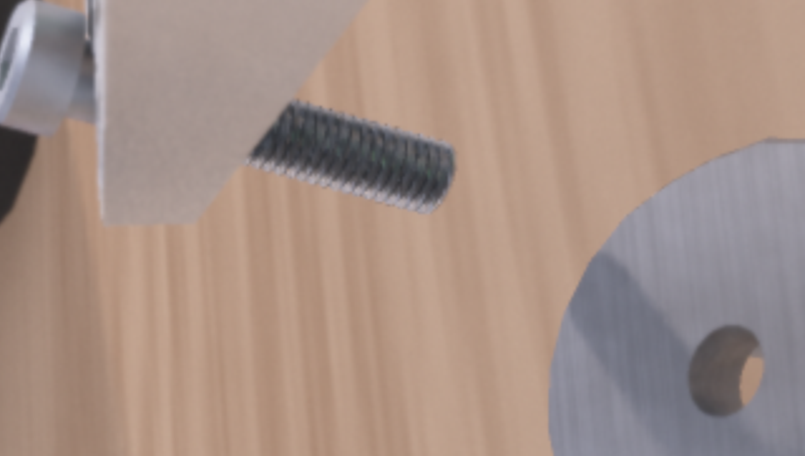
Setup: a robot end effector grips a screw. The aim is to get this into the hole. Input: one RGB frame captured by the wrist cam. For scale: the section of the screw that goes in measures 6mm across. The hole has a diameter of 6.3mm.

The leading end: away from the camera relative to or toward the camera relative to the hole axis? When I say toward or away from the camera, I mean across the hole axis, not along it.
Away
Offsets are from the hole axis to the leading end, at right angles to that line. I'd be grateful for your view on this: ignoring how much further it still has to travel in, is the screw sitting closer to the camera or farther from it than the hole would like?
farther
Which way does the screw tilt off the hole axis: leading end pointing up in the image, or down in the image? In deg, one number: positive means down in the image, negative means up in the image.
4
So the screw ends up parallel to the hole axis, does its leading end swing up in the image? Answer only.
Yes
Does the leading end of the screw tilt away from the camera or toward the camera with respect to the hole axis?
Toward
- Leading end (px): (437, 179)
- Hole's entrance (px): (724, 371)
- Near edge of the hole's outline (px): (761, 379)
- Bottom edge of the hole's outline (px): (711, 416)
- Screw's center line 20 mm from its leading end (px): (205, 114)
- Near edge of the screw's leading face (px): (454, 180)
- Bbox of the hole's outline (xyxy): [687, 324, 763, 417]
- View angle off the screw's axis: 64°
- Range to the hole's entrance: 11.2 cm
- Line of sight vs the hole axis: 45°
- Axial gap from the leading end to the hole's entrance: 8.3 mm
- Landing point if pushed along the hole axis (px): (523, 196)
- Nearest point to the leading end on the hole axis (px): (626, 355)
